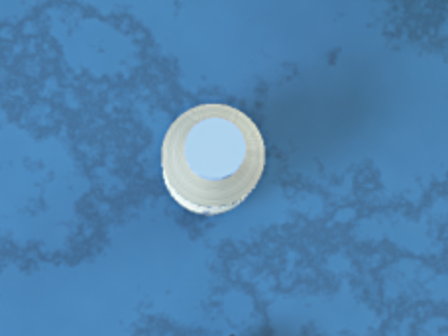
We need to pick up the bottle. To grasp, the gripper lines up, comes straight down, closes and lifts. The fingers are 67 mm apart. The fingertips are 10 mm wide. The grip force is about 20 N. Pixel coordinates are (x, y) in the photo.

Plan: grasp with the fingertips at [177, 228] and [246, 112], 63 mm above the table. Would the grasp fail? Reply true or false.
false
